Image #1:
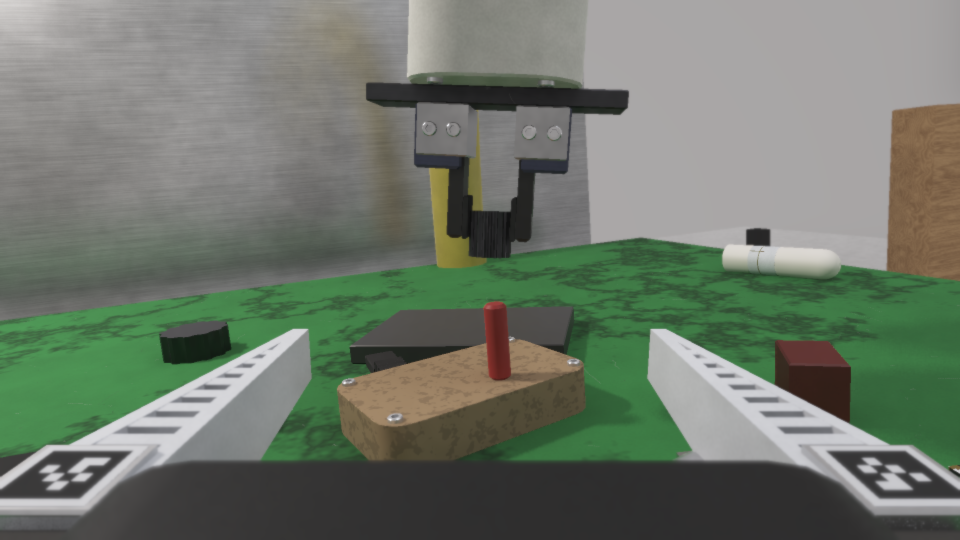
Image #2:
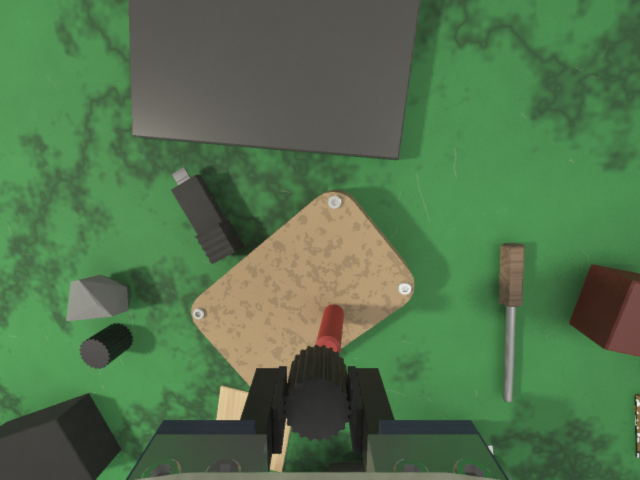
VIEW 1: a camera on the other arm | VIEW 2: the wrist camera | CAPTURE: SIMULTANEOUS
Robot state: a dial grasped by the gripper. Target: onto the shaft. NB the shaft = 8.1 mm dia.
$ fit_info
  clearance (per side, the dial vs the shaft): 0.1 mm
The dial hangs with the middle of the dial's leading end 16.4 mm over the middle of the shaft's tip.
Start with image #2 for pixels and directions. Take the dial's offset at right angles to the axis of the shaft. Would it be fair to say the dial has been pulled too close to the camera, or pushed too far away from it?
pulled
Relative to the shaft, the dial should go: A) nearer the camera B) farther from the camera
B
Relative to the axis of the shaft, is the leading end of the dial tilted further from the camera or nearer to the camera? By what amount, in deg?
6 deg further
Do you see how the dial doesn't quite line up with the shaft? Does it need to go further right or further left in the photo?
It needs to go further right.
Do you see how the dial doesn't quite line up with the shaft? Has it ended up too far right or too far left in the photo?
It's ended up too far left.
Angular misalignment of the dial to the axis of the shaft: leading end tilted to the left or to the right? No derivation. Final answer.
left
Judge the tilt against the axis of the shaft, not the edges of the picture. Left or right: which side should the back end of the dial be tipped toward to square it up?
Left
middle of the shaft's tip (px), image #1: (494, 303)
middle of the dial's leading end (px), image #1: (489, 256)
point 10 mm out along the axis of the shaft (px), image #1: (492, 275)
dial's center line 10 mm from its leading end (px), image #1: (490, 228)
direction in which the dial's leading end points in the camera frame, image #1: [-0.03, 1.00, 0.09]
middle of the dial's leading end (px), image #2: (318, 371)
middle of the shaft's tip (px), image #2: (327, 349)
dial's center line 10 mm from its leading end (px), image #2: (317, 393)
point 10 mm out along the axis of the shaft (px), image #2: (324, 367)
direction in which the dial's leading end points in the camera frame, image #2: [0.03, -0.12, 0.99]
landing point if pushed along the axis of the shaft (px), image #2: (324, 340)
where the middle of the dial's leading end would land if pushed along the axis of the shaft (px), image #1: (492, 301)
